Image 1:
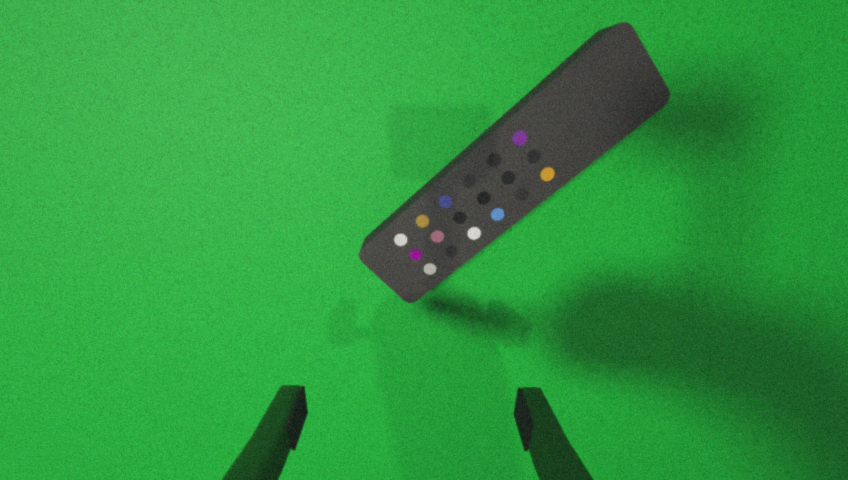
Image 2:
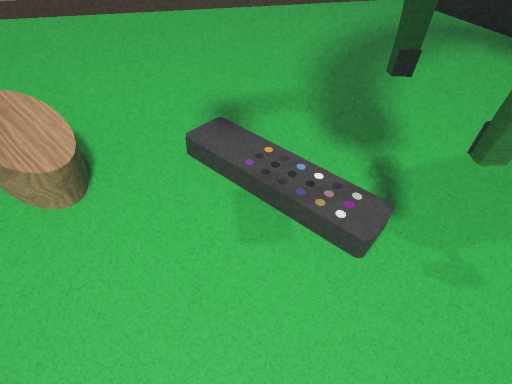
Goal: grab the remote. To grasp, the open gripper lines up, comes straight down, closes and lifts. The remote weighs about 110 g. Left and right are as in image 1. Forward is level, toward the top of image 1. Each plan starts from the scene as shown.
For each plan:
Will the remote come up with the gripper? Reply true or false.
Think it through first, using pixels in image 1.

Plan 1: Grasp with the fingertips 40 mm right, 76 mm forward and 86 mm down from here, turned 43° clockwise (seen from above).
Open fingertips: (432, 108) and (533, 216)
Their height above the table: 6 mm
Way in: clear.
The fingers overlap it by 12 mm from their tips.
Width at the pads: 45 mm
Once gripped, the pads press on it head-on.
Weight: about 110 g
Center of mass: (498, 179), 2 mm horizontally from the middle of where it's gripped
The pads can hold that.
Answer: true

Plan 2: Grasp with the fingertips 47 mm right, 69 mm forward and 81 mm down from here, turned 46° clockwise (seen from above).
Open fingertips: (450, 119) and (544, 232)
Their height above the table: 11 mm
Way in: clear.
The fingers overlap it by 8 mm from their tips.
Width at the pads: 44 mm
Once gripped, the pads press on it head-on.
Weight: about 110 g
Center of mass: (498, 179), 2 mm horizontally from the middle of where it's gripped
The pads can hold that.
Answer: true

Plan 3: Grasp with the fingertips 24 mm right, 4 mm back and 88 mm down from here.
Open fingertips: (387, 292) and (517, 293)
Their height above the table: 4 mm
Way in: clear.
The fingers overlap it by 14 mm from their tips.
They only catch its edge, so the first finger pushes it aside.
Answer: false
